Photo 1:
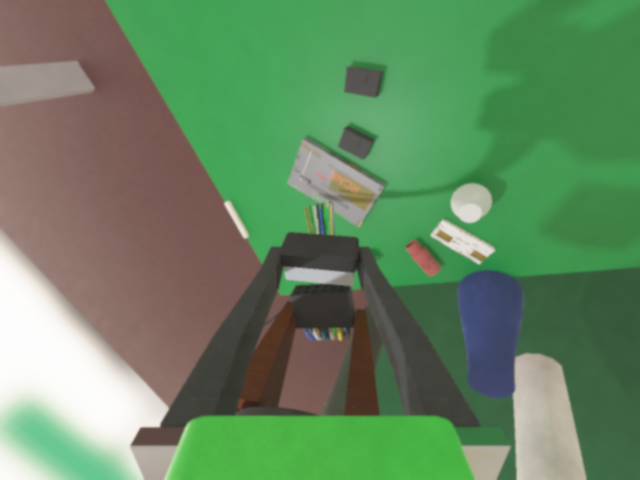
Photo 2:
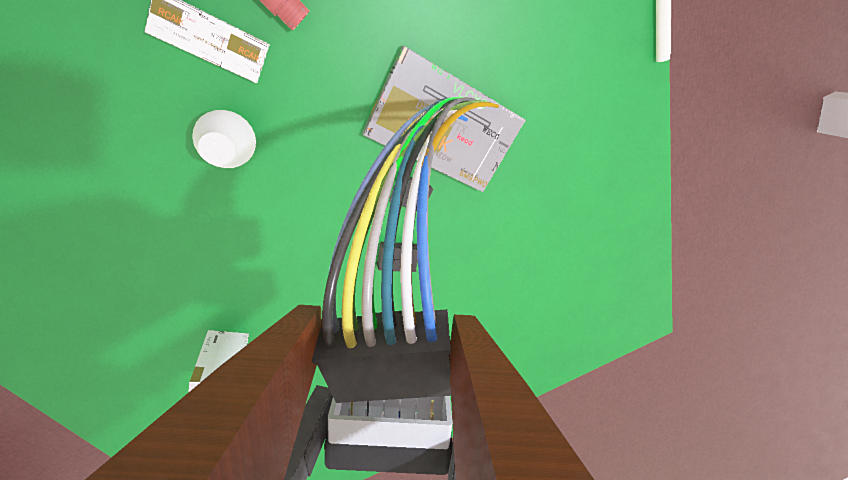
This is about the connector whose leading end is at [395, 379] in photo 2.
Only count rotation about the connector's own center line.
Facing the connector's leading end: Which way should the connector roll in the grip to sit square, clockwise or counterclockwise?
Counterclockwise
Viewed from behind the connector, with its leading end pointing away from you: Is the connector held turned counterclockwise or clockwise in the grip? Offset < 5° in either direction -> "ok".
ok
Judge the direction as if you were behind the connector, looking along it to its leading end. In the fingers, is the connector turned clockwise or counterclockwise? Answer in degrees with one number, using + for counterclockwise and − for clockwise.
1.6
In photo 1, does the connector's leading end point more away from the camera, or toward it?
Toward
